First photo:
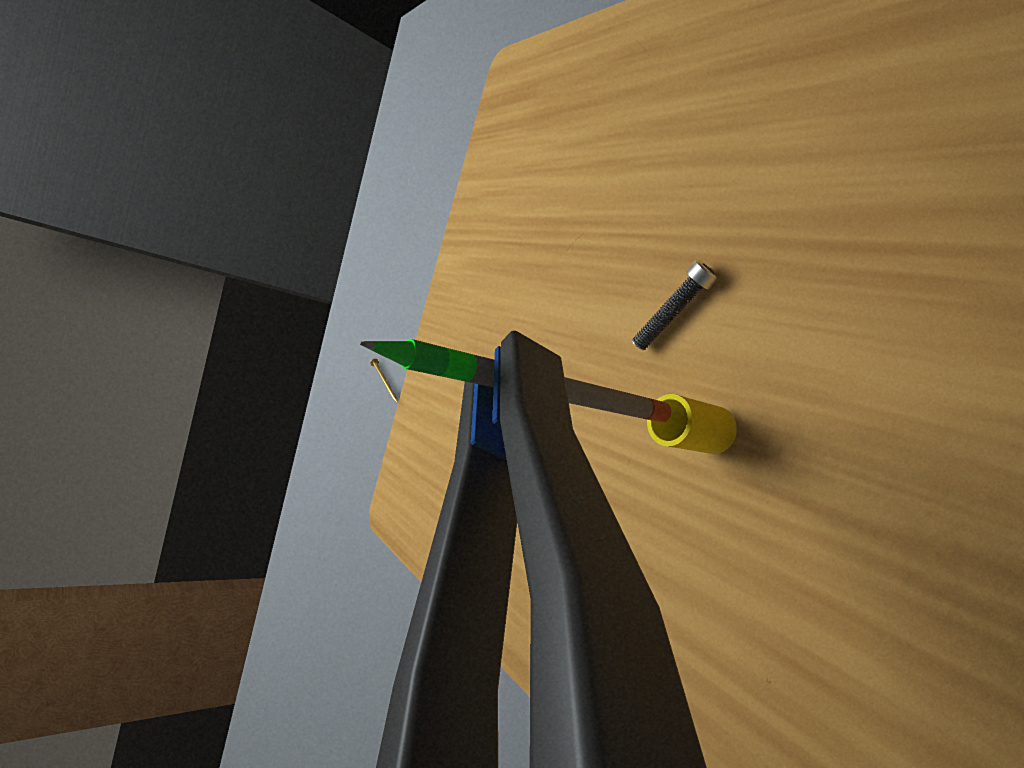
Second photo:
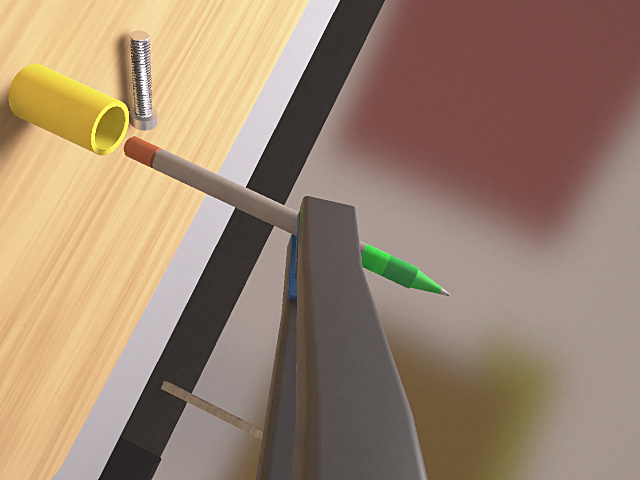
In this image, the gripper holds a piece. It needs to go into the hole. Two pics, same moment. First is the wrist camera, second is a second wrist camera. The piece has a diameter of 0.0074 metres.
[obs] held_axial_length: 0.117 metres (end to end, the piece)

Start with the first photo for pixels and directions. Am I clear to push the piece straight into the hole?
Yes. It's lined up and straight, so guide it straight in.
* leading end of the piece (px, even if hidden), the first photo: (664, 412)
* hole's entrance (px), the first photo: (668, 419)
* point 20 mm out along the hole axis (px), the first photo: (634, 412)
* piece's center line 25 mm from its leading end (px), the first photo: (619, 402)
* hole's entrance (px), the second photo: (110, 128)
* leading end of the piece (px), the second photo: (128, 145)
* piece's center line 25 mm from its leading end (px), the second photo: (194, 175)
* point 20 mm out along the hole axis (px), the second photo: (163, 153)
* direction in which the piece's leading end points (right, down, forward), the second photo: [-0.90, -0.42, 0.08]
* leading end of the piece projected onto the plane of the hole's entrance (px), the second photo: (110, 136)
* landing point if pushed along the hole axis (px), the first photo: (675, 415)

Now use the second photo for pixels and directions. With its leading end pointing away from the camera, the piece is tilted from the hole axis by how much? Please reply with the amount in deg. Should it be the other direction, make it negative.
0

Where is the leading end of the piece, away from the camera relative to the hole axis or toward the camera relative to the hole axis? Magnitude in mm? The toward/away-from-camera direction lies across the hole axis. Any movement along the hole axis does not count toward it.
away, 2 mm

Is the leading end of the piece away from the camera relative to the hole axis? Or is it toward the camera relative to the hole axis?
away
